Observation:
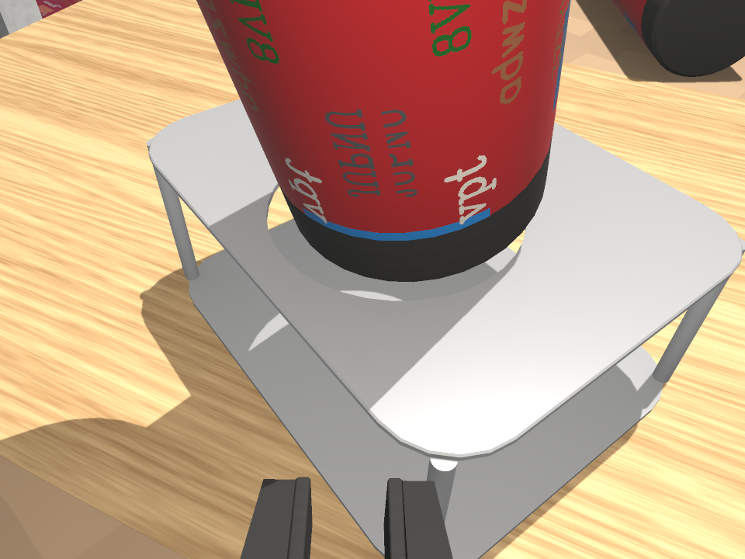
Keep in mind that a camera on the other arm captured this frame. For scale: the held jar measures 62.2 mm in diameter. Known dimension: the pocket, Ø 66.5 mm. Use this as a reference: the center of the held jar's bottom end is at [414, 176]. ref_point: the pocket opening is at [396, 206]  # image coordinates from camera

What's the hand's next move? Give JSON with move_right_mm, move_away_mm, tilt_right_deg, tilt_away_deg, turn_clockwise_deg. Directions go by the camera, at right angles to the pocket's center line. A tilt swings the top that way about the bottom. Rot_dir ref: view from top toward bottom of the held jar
{"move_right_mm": -4.1, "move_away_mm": 1.4, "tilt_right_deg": 8, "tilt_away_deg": 15, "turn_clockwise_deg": 0}
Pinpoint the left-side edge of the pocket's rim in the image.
[269, 200]
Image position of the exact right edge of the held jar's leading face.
[536, 170]
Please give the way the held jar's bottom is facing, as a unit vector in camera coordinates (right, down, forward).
[0.15, 0.51, 0.85]
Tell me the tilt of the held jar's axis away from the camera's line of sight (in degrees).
40
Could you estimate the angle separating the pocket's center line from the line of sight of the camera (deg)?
52
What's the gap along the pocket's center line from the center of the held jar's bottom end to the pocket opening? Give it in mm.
10.8 mm
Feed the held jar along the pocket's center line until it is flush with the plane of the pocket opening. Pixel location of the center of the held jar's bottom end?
[411, 210]
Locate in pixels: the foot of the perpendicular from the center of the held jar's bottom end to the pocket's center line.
[397, 172]
